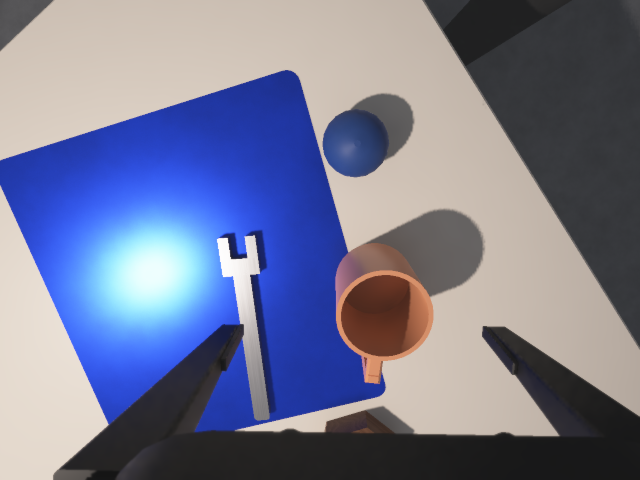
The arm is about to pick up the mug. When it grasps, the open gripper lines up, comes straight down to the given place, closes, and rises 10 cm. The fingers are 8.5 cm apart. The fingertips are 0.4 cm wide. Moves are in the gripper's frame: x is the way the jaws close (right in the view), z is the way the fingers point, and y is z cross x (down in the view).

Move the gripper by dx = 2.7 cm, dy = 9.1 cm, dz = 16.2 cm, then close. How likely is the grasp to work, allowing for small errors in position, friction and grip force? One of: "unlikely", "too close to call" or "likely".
likely

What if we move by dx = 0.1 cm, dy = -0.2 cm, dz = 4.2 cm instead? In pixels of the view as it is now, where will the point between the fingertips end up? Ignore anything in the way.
(358, 285)

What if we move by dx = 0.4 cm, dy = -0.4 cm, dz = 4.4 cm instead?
(364, 279)
